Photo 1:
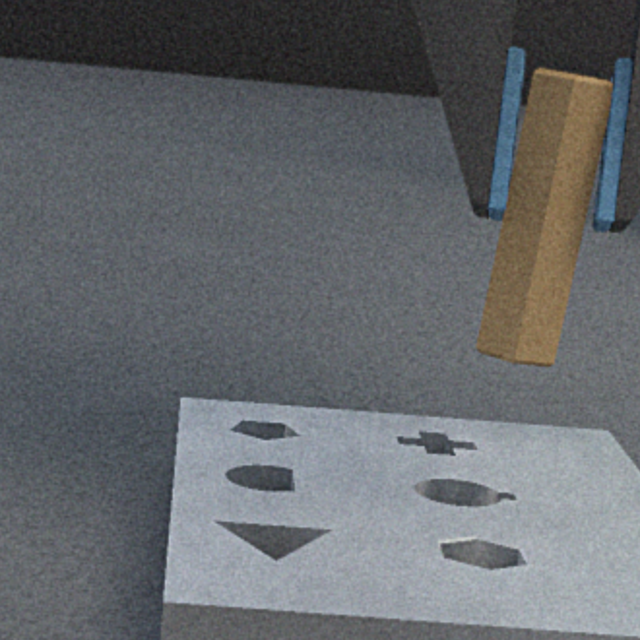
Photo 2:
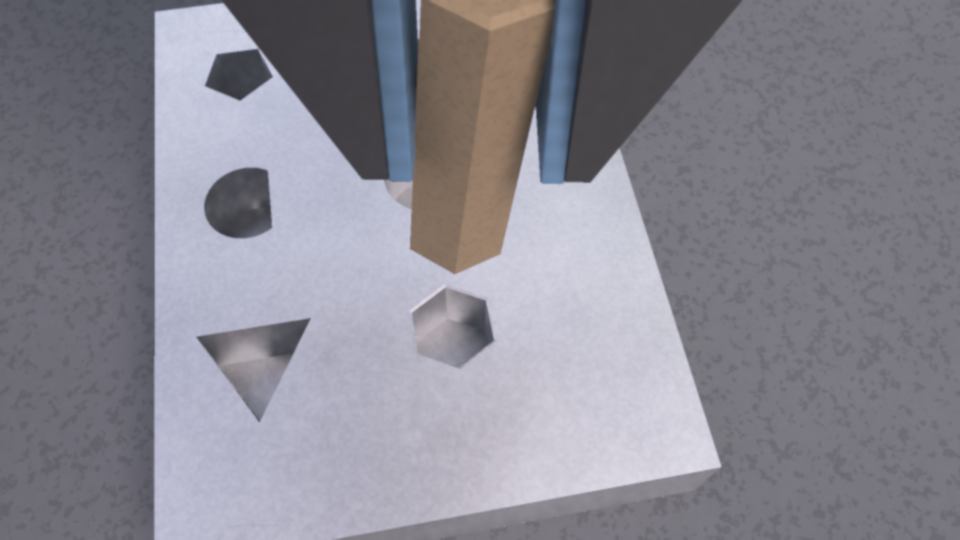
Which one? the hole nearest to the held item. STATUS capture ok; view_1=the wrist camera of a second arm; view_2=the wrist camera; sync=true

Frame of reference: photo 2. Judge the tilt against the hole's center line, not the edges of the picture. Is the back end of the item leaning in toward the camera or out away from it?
away
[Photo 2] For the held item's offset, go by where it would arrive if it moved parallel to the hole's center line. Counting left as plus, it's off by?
-1.0 mm
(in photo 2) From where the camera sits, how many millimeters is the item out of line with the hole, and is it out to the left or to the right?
1.0 mm, to the right
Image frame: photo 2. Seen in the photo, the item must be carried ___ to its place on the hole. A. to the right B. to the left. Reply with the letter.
B
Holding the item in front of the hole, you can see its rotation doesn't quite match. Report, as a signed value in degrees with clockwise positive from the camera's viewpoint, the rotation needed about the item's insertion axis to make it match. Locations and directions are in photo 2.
-11 degrees
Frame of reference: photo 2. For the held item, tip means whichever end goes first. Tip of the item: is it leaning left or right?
Left.
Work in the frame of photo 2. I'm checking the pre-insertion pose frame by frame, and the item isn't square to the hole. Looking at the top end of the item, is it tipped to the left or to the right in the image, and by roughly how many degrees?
To the right, about 5°
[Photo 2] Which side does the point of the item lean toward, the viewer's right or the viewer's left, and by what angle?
The viewer's left, 5°
